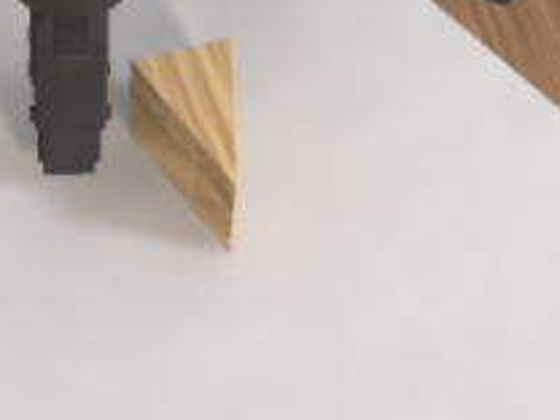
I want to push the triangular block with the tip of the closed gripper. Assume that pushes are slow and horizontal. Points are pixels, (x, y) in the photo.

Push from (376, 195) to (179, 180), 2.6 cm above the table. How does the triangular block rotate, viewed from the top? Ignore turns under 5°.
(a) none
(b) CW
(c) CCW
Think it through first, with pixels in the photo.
In the photo, it goes mostly left.
The center of mass is at (196, 128). Projected to the push's height, it's at (197, 110).
The push's line passes below the center of mass.
Pushing left, below the center of mass, turns it clockwise.
Answer: b
